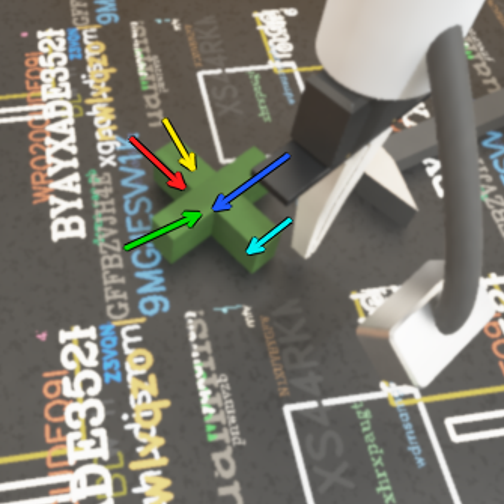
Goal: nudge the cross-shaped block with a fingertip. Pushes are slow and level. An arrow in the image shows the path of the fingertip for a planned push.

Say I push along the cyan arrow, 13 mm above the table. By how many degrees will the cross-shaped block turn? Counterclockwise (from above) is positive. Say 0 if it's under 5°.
-23

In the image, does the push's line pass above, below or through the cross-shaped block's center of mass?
Below it

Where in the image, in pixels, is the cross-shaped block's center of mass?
(213, 203)

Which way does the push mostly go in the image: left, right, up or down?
left

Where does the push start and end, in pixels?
From (289, 220) to (249, 251)
